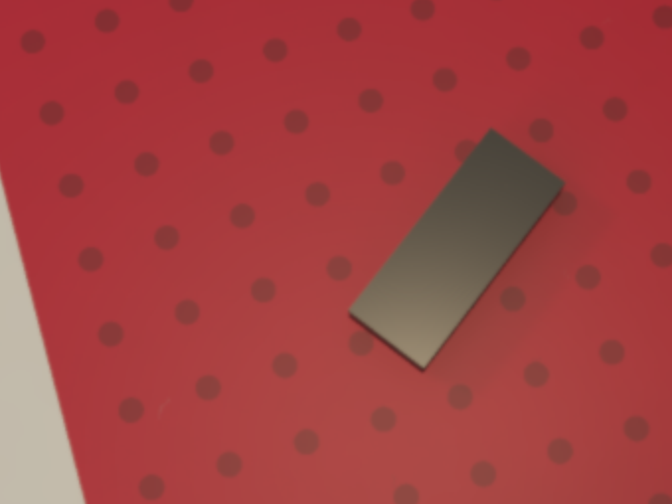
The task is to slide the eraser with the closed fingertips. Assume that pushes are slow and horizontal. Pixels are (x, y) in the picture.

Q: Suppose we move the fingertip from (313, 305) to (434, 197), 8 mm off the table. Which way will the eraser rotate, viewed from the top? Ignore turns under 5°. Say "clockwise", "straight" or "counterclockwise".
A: straight
